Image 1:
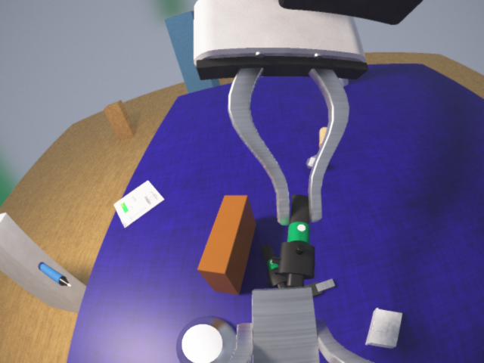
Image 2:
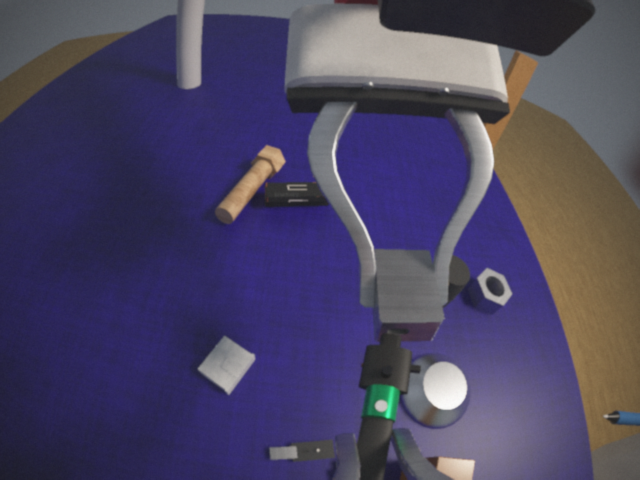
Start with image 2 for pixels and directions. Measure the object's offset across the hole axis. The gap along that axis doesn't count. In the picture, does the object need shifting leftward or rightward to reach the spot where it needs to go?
It needs shifting rightward.

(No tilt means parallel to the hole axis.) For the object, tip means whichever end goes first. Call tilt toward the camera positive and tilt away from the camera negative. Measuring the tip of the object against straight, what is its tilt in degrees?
-3°

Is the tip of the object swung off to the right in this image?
Yes.

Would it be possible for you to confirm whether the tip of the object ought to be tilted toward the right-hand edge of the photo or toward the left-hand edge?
It ought to be tilted toward the left-hand edge.
